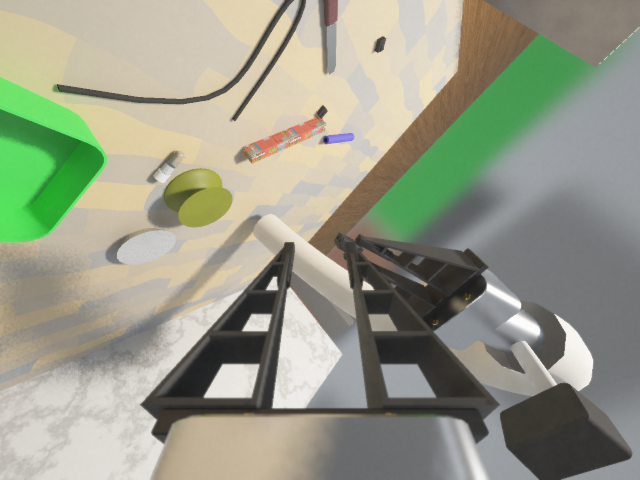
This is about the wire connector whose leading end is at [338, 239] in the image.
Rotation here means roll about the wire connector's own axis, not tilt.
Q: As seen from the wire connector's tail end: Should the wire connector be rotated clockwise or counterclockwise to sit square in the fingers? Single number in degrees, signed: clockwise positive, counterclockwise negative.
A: -11

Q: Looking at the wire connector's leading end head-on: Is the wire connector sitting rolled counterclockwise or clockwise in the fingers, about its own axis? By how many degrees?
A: counterclockwise, 11°

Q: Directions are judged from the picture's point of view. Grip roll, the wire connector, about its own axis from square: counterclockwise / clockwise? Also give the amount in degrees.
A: counterclockwise, 11°
